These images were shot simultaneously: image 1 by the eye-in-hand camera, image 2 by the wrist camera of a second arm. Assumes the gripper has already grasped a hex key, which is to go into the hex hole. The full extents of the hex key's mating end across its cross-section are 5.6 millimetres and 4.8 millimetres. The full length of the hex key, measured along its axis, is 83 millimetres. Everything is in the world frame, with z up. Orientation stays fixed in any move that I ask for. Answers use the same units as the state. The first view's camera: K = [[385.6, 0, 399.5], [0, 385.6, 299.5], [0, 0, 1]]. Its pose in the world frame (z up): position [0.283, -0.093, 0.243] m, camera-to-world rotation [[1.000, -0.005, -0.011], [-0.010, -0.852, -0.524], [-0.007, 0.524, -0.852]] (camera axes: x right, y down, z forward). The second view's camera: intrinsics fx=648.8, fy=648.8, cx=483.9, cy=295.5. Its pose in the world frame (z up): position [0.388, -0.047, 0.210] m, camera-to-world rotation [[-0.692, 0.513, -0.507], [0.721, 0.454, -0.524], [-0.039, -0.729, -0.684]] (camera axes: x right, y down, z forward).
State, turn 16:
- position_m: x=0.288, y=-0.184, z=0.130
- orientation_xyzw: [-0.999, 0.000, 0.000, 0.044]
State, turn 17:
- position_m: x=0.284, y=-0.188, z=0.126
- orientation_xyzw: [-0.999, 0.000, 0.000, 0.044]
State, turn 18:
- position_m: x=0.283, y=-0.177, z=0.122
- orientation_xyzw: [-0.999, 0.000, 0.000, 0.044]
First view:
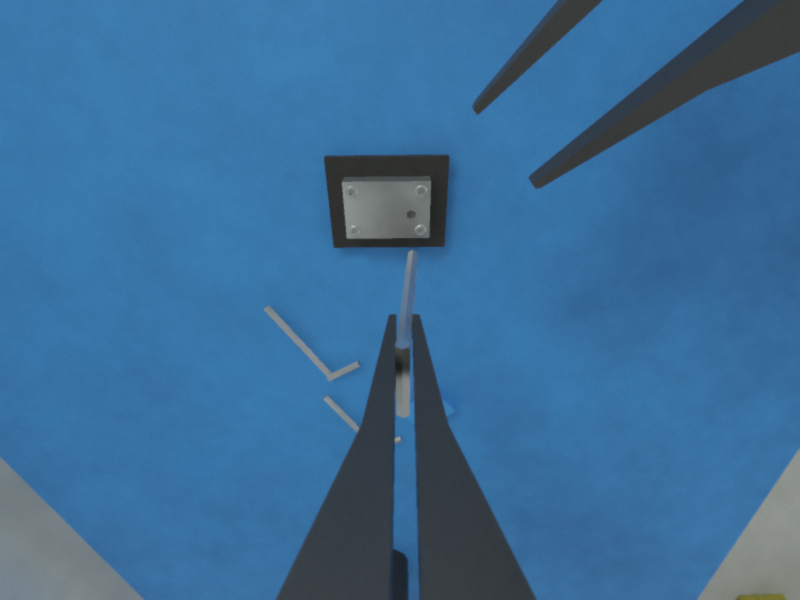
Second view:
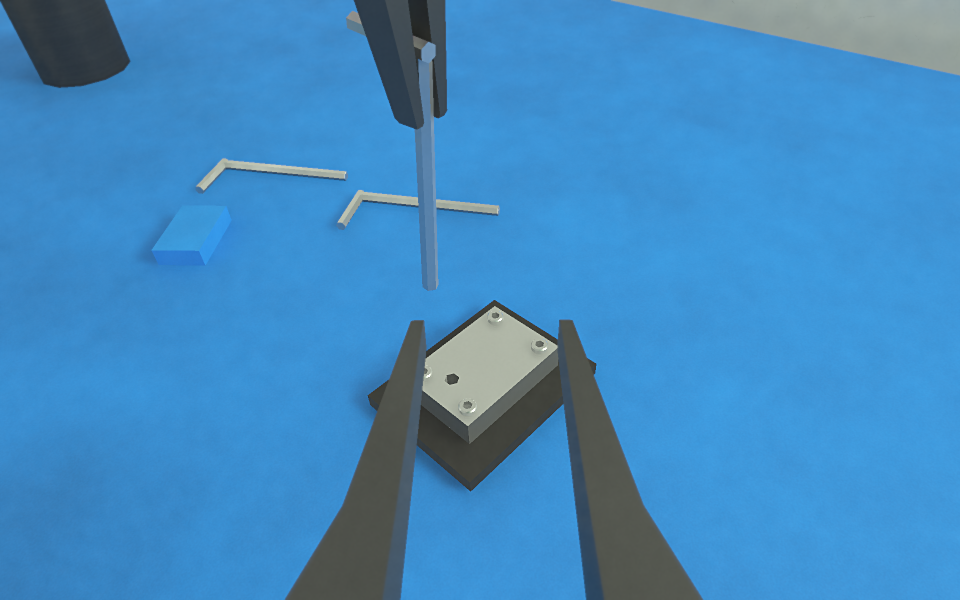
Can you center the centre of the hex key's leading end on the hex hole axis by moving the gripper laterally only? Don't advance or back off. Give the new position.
x=0.283, y=-0.171, z=0.122
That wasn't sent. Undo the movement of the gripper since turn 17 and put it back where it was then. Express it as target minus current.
x=0.001, y=-0.011, z=0.004
